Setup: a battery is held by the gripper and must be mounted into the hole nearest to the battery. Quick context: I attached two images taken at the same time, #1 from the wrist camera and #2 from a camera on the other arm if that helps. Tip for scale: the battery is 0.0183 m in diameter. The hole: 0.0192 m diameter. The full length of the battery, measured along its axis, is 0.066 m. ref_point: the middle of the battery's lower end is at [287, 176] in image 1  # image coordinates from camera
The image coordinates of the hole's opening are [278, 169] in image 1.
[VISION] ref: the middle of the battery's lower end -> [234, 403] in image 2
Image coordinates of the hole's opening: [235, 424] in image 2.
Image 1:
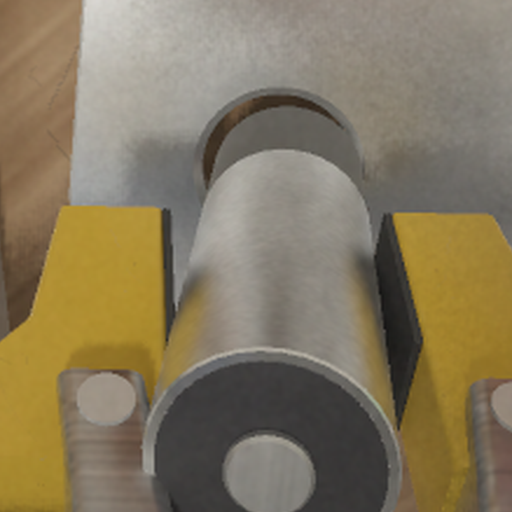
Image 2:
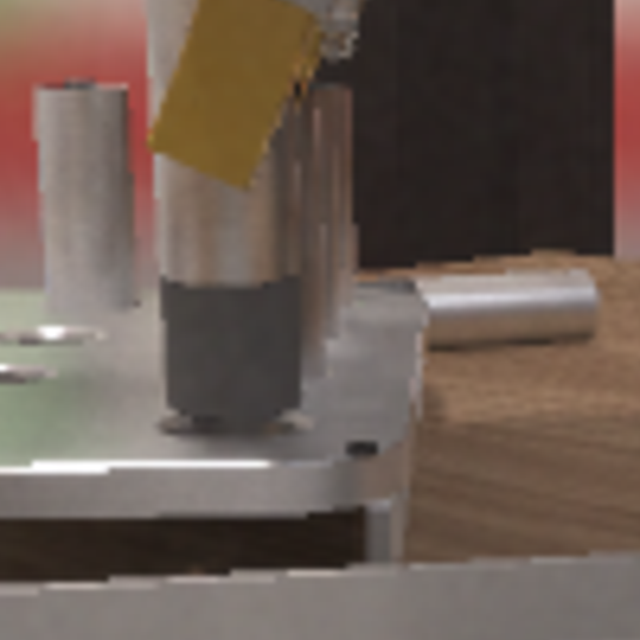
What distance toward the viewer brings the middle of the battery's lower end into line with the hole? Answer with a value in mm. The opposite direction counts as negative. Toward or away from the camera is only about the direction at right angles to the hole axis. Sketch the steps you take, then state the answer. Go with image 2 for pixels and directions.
Image 2: tip at [234, 403], hole at [235, 424]
Image 1: tip at [287, 176], hole at [278, 169]
Let g be the gap along the axis, d the offset away from image 2's camera, and s the offset to the right in image 2
s ≈ 0.1 mm
In image 2 it looks 2.8 mm out along the axis: 0.98 g + 0.18 d = 2.8
In image 1 it looks 0.9 mm across the axis (right is positive): 0.98 d - 0.19 s = 0.9
Solving: g = 2.7 mm, d = 0.9 mm
Answer: 0.9
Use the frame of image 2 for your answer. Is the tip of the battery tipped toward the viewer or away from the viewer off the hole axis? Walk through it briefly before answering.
If it were straight, the battery would be seen about 80° from end-on
It's seen about 75° from end-on
Its rear end leans 80 - 75 = 5° toward the viewer, so its tip points away from the viewer
Answer: away
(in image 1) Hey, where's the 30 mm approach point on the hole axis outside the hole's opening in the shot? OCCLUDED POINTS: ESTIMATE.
[299, 262]
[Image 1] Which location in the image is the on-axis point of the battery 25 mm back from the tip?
[282, 253]
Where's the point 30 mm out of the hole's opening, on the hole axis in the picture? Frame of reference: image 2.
[226, 199]
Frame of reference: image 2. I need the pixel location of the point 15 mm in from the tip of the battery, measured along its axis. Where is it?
[230, 294]
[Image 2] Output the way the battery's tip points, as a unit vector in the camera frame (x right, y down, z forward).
[-0.01, 0.95, 0.32]
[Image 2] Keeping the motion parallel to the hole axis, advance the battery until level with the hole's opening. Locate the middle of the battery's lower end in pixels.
[235, 422]
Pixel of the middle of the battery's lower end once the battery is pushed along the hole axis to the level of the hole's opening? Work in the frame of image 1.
[286, 170]
